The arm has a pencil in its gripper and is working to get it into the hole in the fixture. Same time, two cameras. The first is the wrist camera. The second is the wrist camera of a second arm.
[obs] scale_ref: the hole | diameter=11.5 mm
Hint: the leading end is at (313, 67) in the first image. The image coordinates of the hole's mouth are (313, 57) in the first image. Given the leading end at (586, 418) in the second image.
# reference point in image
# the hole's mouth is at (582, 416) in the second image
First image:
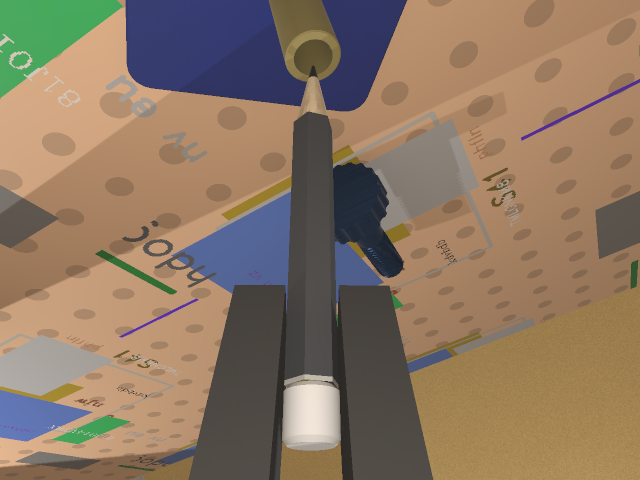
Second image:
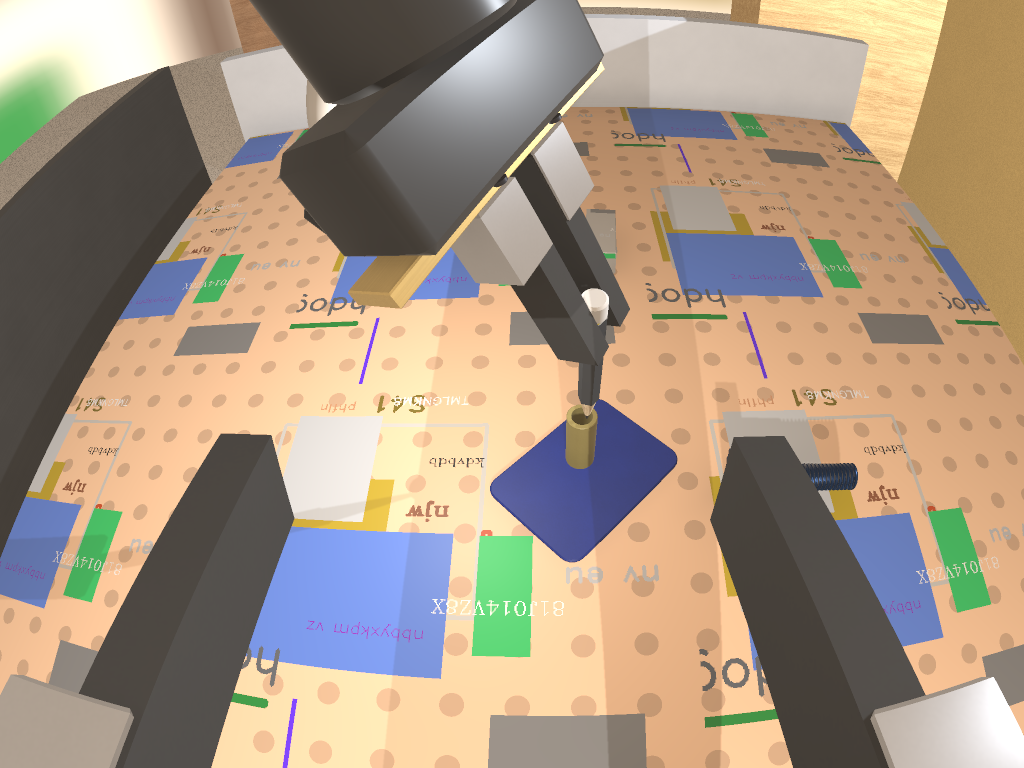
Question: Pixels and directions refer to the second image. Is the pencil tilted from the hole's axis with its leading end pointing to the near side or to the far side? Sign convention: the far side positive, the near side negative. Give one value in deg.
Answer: 12
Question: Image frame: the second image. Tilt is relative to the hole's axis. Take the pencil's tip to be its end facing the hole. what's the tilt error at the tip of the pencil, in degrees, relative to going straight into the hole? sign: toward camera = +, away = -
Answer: -12°
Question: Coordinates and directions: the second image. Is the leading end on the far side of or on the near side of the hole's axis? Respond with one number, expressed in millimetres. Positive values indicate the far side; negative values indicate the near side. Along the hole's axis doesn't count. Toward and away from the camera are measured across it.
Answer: -1.2
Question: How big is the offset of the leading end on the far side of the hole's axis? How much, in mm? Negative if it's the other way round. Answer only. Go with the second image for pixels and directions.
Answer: -1.2
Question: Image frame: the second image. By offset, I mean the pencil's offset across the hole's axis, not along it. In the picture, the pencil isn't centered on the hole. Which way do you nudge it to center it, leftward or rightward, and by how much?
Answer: Leftward, 2.6 mm
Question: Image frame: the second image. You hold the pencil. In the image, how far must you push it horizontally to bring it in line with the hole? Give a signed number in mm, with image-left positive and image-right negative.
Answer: +2.6 mm
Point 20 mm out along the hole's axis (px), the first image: (327, 99)
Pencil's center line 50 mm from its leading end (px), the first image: (312, 202)
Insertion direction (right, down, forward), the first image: [-0.19, -0.78, 0.60]
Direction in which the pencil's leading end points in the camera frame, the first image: [0.00, -0.84, 0.54]
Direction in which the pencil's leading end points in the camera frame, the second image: [0.08, 0.48, 0.88]
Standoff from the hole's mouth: 0.3 mm
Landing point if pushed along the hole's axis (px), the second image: (586, 418)
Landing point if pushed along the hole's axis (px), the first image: (313, 66)
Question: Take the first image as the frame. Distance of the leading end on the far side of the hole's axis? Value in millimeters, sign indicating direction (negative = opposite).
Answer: 2.7
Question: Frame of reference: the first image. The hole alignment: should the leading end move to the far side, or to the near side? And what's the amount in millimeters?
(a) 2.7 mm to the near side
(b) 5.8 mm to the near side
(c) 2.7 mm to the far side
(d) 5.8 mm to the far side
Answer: a
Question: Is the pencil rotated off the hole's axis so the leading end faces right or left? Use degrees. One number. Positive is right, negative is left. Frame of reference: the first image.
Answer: 12
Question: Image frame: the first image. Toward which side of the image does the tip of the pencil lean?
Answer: Right
